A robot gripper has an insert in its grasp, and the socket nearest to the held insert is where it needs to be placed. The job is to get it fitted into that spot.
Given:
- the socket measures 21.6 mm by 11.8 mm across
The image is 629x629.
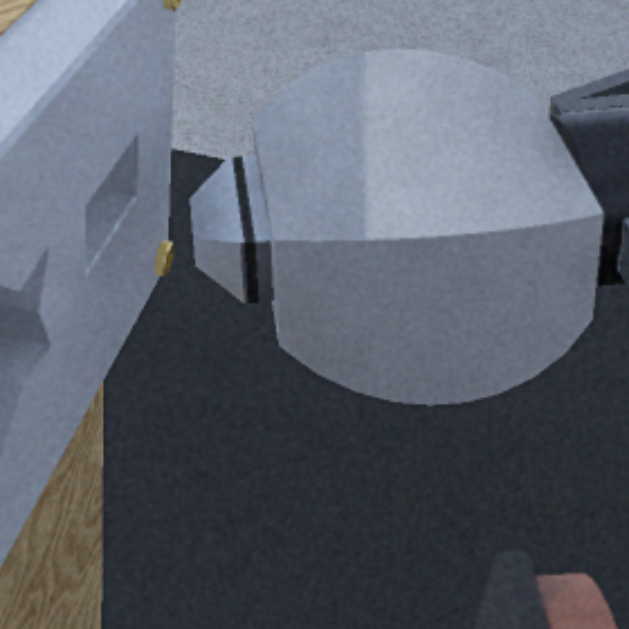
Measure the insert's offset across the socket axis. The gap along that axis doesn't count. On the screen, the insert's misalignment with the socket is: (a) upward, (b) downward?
(b) downward
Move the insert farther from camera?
No
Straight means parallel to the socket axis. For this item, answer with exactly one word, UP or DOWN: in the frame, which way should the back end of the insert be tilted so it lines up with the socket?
DOWN
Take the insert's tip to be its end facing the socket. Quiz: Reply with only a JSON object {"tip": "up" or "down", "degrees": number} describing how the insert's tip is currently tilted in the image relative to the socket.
{"tip": "down", "degrees": 17}
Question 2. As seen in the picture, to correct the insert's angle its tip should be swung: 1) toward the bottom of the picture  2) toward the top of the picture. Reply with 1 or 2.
2
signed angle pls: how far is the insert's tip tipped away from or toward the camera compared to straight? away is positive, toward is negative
-13°
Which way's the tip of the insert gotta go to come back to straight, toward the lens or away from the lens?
Away
